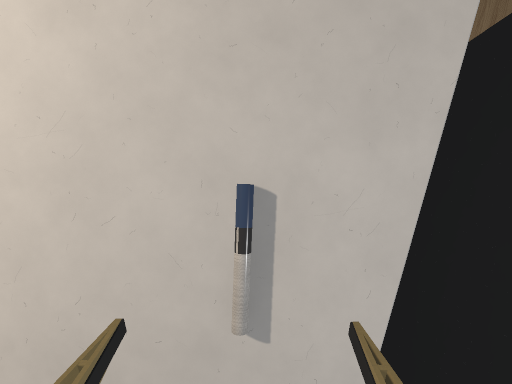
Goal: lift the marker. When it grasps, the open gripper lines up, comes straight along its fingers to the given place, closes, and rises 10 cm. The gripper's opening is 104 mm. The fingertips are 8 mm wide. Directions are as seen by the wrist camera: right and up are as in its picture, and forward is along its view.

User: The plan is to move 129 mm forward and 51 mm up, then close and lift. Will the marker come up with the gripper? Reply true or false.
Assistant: true

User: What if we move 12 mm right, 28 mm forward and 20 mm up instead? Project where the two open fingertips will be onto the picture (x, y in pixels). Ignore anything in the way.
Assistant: (169, 266) and (352, 268)

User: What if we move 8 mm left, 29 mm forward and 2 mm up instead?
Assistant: (134, 297) and (317, 299)

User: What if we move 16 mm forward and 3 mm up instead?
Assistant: (140, 304) and (338, 306)

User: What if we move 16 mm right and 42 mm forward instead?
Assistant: (183, 291) and (351, 294)

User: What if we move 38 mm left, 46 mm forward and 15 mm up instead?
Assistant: (99, 265) and (263, 267)

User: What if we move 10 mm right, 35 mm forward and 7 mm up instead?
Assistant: (170, 283) and (346, 285)

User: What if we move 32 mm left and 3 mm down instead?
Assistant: (58, 332) and (280, 335)
